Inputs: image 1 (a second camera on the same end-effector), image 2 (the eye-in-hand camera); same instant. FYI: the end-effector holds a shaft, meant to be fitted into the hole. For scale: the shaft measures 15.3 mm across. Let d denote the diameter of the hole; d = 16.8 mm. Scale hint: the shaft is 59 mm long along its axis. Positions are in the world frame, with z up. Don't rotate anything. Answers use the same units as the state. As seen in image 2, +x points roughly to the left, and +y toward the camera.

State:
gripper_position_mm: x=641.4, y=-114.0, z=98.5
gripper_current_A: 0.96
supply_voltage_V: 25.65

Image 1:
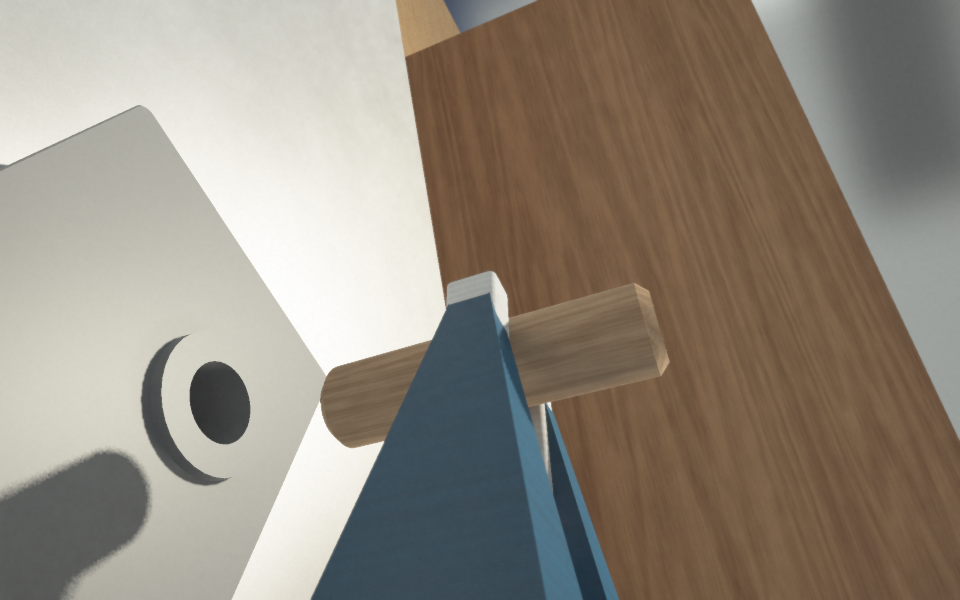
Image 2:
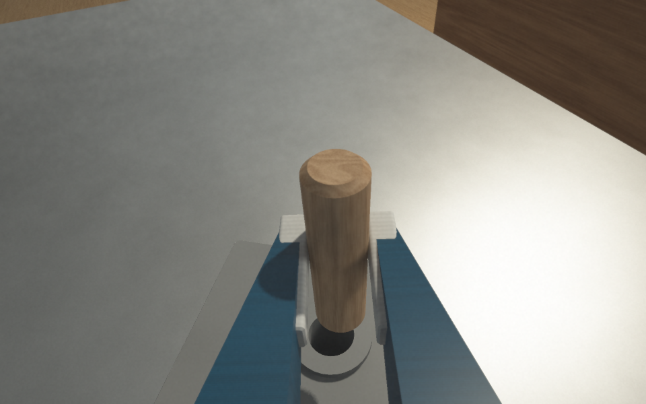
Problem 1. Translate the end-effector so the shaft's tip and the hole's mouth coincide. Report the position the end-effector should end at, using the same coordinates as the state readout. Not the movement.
x=644.8, y=-120.5, z=72.9
